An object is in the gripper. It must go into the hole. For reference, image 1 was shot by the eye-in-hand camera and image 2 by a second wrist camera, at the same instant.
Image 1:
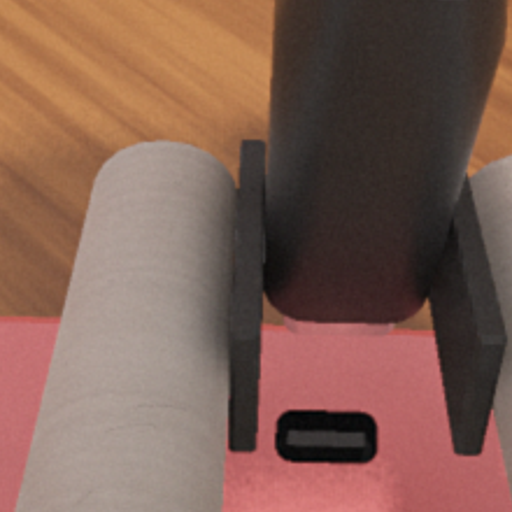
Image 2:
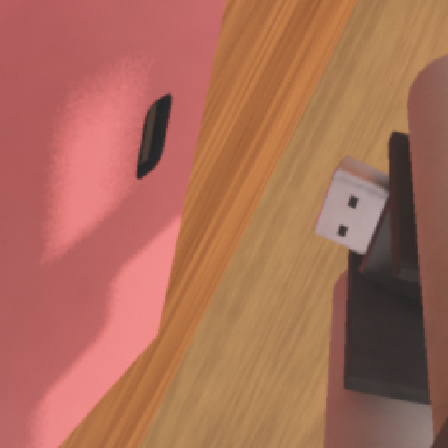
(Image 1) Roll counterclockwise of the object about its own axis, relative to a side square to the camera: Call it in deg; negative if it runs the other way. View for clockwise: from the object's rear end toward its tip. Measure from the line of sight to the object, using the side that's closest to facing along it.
10

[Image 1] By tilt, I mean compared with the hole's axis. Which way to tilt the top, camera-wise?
Toward the camera.

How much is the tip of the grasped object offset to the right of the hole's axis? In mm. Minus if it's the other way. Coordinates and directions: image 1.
-0.7

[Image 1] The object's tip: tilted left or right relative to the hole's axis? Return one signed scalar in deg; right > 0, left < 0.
-1

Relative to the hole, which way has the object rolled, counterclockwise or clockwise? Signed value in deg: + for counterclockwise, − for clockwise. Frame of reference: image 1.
1

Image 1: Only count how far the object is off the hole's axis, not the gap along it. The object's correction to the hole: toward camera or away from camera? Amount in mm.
Toward camera, 4.3 mm.
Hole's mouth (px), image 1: (326, 436)
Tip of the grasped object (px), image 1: (338, 311)
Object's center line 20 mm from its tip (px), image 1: (358, 197)
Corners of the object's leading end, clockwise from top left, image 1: (283, 285), (392, 288), (395, 337), (282, 335)
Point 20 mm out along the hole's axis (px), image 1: (337, 364)
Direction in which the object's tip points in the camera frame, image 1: [-0.07, 0.61, 0.79]
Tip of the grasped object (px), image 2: (329, 193)
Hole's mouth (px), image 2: (154, 136)
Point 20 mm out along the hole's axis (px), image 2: (296, 201)
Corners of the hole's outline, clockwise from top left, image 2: (146, 107), (174, 88), (161, 163), (133, 184)
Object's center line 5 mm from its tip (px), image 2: (364, 209)
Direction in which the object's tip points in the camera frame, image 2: [-0.91, -0.41, 0.06]
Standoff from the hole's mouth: 22.8 mm
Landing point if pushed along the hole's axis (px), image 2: (172, 122)
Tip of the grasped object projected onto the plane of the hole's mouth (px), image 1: (326, 400)

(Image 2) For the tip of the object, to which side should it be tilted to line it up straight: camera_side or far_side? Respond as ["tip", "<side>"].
["tip", "far_side"]
